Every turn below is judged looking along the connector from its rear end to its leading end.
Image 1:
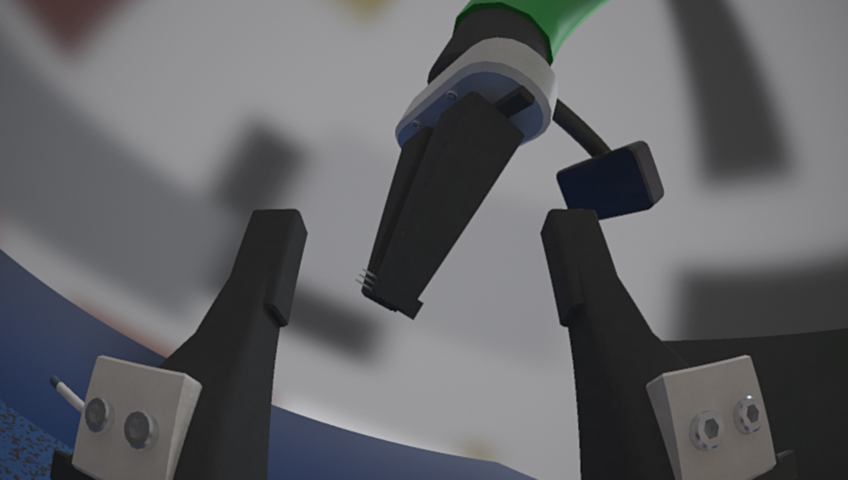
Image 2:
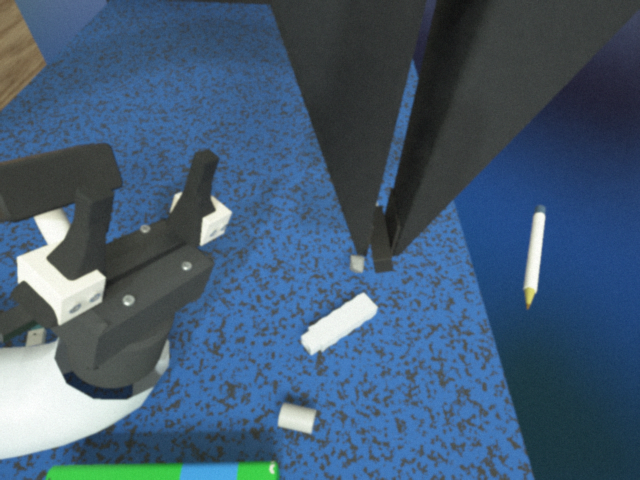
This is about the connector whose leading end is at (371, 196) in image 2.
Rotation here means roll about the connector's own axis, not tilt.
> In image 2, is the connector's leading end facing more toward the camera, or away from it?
Away

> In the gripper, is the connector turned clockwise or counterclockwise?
Counterclockwise

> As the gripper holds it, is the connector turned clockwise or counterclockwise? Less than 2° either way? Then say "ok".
Counterclockwise
